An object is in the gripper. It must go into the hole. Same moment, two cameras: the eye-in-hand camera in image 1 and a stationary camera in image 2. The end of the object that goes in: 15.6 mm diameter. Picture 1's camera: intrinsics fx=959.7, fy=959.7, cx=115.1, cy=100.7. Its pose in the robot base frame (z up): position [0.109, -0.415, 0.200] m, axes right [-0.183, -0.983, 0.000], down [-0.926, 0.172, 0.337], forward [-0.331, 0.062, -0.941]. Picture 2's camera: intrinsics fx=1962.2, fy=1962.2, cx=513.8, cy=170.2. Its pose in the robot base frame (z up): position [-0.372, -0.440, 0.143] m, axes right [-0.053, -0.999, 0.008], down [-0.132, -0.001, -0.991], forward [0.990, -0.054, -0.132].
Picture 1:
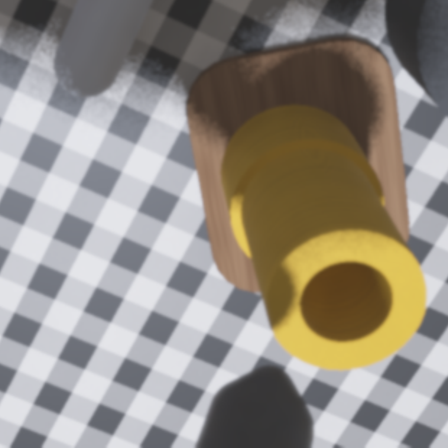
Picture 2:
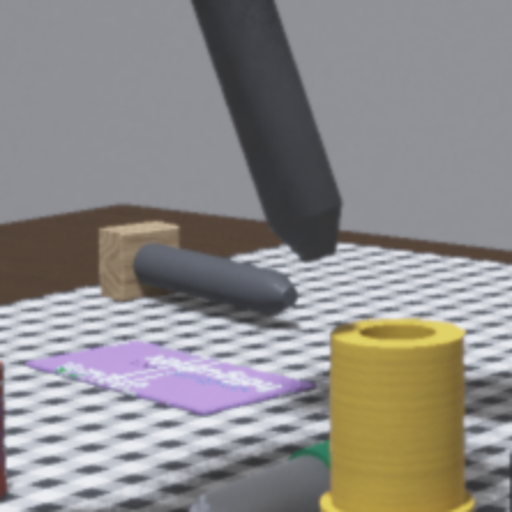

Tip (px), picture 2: [320, 257]
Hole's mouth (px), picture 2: [397, 332]
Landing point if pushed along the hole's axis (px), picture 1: [258, 327]
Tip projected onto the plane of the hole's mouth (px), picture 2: [320, 334]
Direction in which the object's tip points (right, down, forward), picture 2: [0.31, 0.94, 0.11]
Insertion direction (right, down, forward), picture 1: [0.00, -0.34, 0.94]
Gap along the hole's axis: 16 mm

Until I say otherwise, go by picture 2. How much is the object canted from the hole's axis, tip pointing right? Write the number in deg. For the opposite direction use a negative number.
18.4

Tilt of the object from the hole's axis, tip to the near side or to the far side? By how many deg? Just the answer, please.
Near side, 2.6°

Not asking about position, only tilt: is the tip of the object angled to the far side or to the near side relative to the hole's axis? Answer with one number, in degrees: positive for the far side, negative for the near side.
-2.6
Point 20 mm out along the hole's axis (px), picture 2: [397, 234]
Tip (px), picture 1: [272, 383]
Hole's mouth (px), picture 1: [346, 302]
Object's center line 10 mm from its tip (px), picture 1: [260, 424]
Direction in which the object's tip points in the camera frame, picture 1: [0.32, -0.34, 0.88]
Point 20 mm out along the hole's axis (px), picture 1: [376, 373]
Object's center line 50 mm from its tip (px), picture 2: [238, 18]

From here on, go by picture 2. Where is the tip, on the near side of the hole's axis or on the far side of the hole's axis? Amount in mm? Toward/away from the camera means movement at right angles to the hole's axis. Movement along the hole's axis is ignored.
Near side, 2 mm

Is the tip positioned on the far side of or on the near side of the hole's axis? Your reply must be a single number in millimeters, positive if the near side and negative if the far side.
2
